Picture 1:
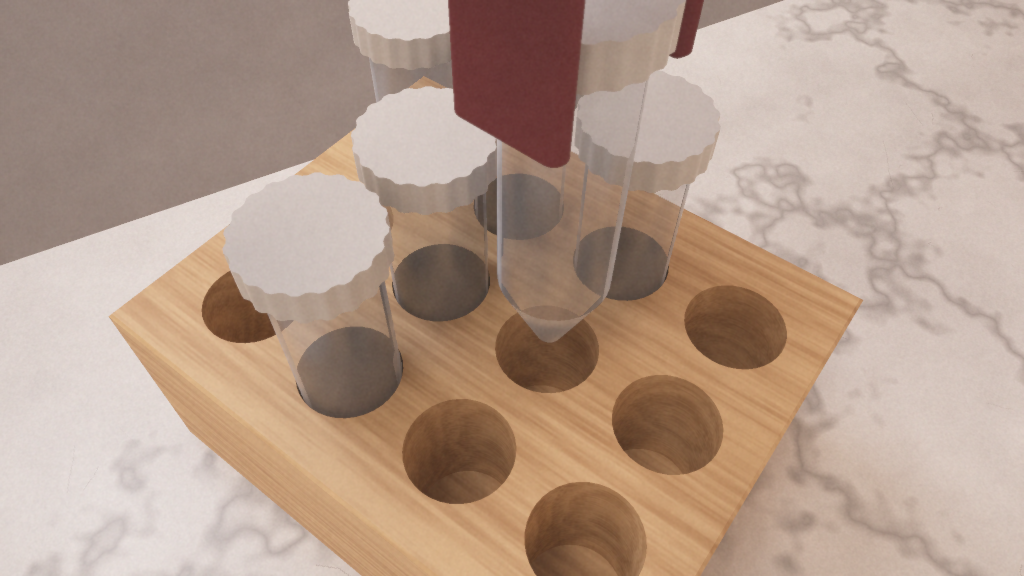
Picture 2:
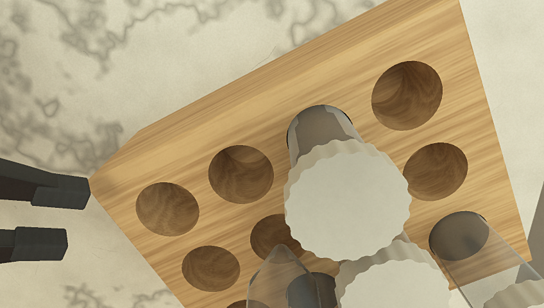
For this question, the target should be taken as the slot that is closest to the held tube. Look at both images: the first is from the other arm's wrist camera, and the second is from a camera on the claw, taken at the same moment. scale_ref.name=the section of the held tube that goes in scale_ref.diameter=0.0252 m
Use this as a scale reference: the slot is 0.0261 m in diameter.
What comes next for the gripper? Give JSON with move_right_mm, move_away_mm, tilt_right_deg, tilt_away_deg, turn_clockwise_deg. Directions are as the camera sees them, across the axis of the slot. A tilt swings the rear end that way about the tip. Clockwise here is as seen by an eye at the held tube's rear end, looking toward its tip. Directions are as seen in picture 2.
{"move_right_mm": -0.1, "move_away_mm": -0.3, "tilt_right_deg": 0, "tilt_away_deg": 0, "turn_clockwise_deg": 0}
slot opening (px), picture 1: (547, 347)
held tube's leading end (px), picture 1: (549, 331)
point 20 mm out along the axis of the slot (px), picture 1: (550, 300)
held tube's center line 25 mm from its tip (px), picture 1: (554, 267)
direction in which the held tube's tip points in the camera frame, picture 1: [-0.02, 0.61, 0.80]
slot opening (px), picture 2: (280, 239)
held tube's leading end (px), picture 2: (281, 250)
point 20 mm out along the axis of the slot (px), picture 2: (281, 271)
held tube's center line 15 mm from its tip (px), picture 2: (282, 275)
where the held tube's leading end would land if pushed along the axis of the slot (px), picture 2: (280, 240)
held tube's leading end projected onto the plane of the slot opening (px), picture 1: (547, 346)
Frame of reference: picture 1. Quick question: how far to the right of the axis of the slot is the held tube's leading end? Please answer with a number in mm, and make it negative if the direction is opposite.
0.2
